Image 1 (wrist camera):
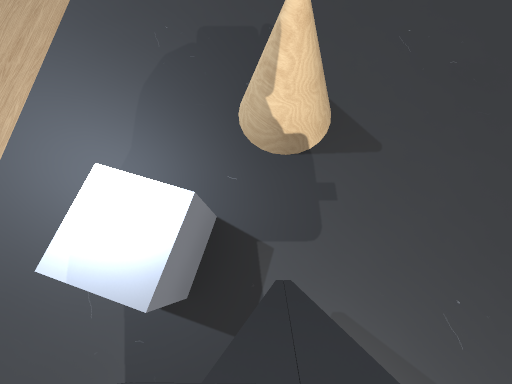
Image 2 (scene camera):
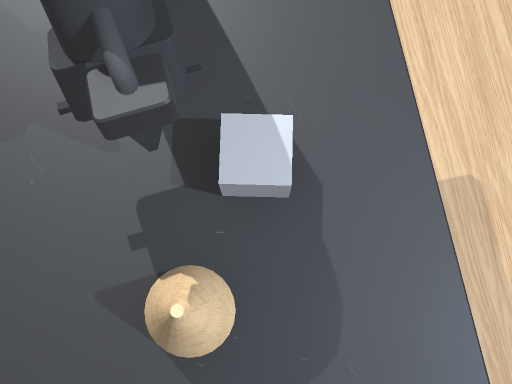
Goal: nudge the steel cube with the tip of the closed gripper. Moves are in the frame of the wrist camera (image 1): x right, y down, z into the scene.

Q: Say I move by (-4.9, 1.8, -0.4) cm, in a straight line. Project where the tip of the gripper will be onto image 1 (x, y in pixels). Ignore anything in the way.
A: (176, 327)

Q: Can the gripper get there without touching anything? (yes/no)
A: yes
